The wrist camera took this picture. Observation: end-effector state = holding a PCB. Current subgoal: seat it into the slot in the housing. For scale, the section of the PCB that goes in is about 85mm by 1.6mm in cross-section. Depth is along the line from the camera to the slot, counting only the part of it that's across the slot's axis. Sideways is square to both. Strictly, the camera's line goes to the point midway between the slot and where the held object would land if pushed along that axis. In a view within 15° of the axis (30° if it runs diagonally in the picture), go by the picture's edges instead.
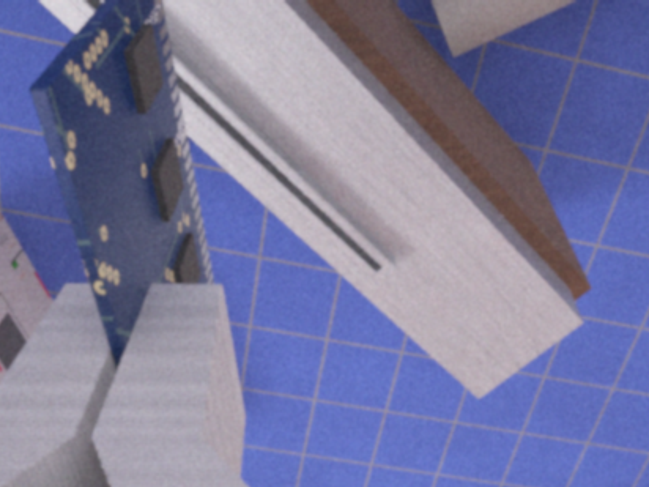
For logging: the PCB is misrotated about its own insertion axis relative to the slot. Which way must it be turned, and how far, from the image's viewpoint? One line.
counterclockwise 43.0 degrees

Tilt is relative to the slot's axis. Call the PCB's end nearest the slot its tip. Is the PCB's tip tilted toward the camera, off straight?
Yes.

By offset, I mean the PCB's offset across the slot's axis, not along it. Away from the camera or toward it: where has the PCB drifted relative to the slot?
Toward it
